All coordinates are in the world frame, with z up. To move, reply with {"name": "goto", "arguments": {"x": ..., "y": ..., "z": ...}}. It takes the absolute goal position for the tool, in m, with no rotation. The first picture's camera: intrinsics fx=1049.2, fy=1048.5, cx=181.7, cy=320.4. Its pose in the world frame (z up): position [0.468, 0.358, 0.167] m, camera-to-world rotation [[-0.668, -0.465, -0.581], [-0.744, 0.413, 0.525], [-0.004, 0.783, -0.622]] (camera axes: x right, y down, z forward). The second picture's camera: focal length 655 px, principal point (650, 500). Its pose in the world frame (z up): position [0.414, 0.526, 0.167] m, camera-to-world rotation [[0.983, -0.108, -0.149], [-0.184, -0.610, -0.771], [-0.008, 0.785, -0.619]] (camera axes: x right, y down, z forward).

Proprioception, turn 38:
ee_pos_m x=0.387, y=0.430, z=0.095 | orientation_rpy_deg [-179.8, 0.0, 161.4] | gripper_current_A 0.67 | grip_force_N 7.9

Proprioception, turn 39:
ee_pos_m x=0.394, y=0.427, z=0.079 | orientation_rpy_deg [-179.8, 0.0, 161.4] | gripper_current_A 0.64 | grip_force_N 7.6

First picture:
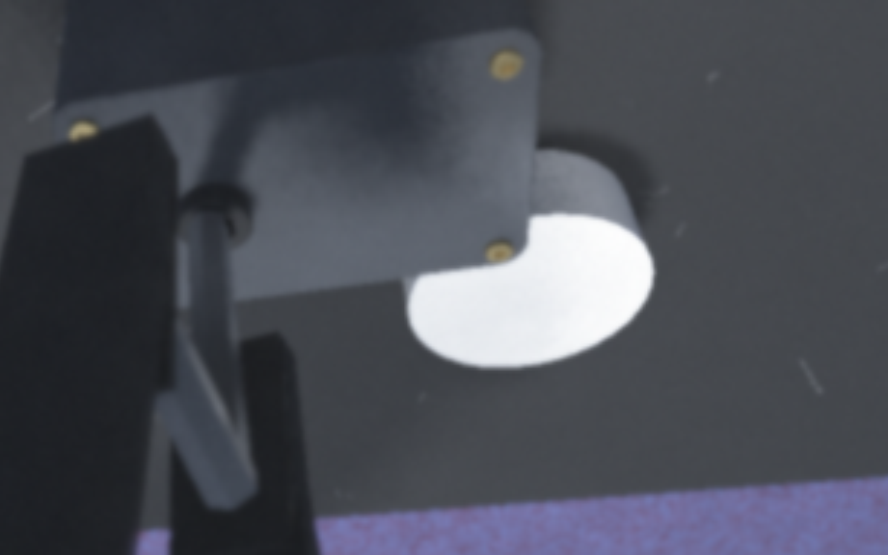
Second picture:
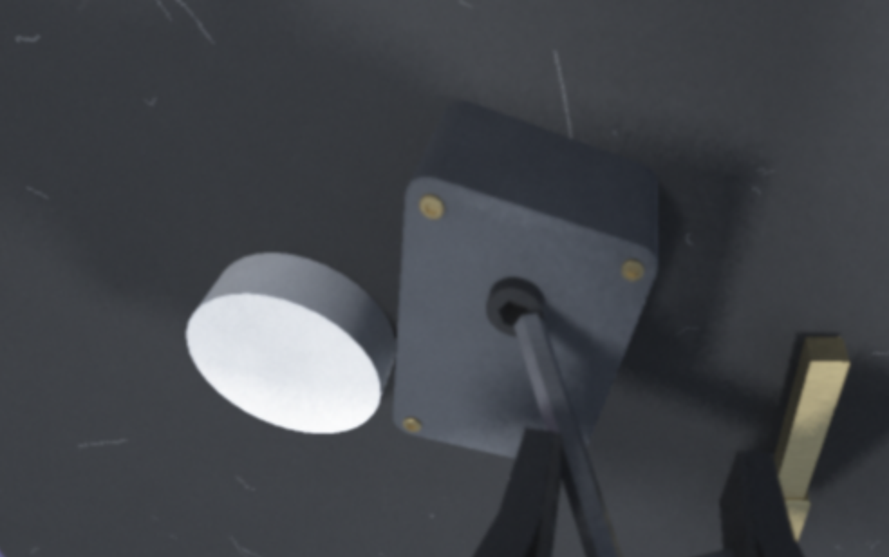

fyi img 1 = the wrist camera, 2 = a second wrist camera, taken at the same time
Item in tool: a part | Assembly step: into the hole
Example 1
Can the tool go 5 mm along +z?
{"name": "goto", "arguments": {"x": 0.394, "y": 0.427, "z": 0.084}}
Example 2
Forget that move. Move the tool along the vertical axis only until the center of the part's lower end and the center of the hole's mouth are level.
{"name": "goto", "arguments": {"x": 0.394, "y": 0.427, "z": 0.077}}
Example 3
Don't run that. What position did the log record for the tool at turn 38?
x=0.387, y=0.430, z=0.095
